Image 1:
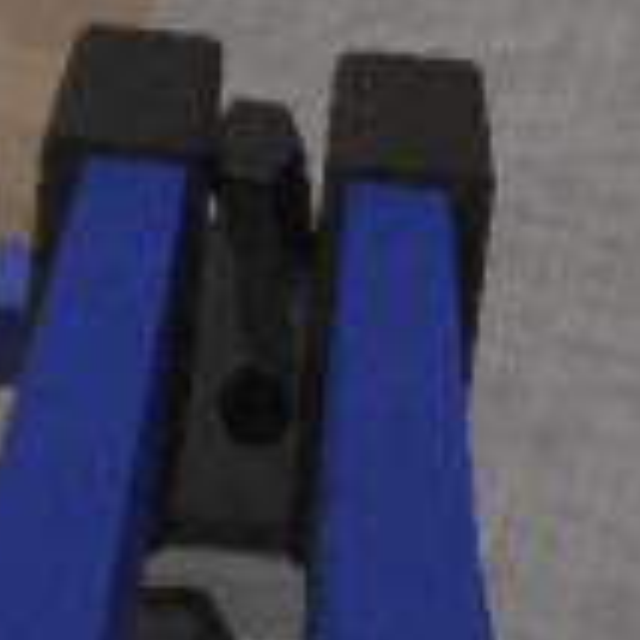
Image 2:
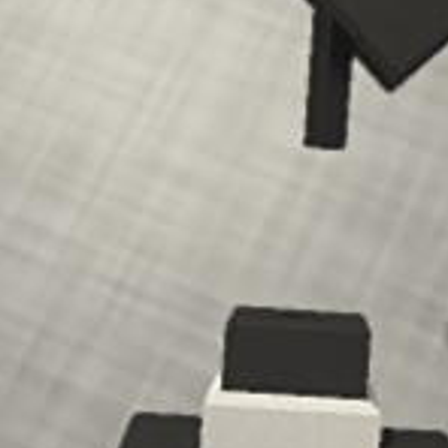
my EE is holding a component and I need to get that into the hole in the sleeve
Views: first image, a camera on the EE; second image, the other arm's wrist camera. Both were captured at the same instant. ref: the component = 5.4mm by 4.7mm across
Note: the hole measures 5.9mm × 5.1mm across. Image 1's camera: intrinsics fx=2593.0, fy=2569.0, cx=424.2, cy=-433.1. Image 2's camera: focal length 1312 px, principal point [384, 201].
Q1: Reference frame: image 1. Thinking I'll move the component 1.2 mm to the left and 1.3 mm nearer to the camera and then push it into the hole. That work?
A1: No. That move goes the wrong way. Swing the component's back end 6° to the right, pivoting on its leading end. Twist it 5° anticlockwise, as seen from its back end. Move the component 1.2 mm to the left and 1.3 mm further from the camera. Then slide it straight in.
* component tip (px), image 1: [285, 339]
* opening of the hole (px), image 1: [257, 406]
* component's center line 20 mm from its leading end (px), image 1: [265, 220]
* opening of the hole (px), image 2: [299, 316]
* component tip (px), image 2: [324, 148]
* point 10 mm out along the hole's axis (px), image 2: [306, 226]
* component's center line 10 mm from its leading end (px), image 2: [331, 58]
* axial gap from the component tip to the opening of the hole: 18.8 mm
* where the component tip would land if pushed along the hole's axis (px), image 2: [312, 316]
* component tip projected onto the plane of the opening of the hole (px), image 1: [272, 428]
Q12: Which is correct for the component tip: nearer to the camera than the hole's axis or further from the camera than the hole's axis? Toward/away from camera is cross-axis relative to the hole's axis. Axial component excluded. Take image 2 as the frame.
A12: further
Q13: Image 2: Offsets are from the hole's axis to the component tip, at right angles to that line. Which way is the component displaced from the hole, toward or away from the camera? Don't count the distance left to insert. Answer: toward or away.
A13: away
